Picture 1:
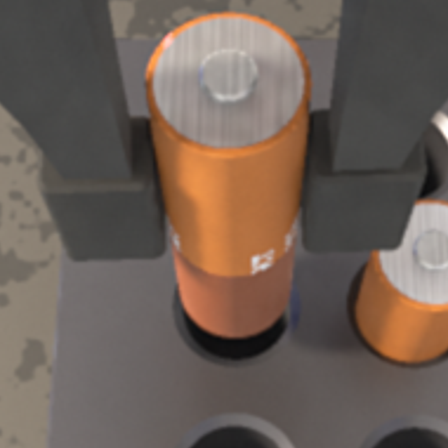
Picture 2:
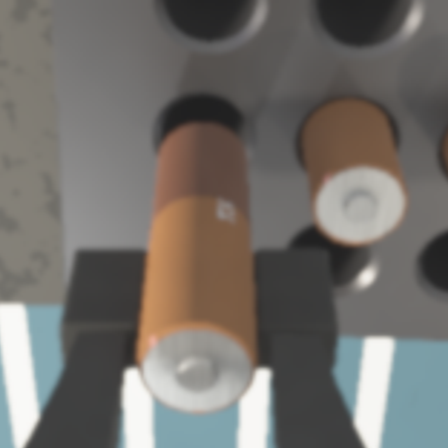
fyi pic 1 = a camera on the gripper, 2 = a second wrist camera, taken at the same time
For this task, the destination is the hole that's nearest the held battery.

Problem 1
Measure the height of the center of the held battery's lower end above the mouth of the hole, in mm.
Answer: 7.9
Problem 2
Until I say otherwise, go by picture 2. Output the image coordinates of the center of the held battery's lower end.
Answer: (203,161)
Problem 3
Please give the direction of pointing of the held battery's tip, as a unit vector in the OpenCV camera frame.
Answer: [0.03, -0.58, 0.82]
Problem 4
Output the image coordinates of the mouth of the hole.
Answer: (204,137)
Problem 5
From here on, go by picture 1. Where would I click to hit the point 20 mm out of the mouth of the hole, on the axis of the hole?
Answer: (234,249)
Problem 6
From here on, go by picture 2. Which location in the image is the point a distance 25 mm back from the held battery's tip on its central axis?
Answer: (200,251)
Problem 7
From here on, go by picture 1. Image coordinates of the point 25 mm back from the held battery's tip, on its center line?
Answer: (232,203)
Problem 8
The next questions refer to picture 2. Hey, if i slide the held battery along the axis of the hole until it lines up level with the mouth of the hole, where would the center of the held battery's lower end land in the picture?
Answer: (203,137)
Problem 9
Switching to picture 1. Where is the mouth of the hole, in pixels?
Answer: (236,305)
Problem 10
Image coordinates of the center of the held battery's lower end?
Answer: (235,285)
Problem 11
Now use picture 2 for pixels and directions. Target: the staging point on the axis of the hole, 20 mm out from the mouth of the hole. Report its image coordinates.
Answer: (202,201)
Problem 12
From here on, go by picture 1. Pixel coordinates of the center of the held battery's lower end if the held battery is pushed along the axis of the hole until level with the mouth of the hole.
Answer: (236,305)
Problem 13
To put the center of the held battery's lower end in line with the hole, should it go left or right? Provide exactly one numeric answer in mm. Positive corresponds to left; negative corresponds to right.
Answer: -0.1
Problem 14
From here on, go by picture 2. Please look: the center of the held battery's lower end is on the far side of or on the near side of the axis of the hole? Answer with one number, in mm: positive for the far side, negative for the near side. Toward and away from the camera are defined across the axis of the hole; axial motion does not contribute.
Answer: 0.0
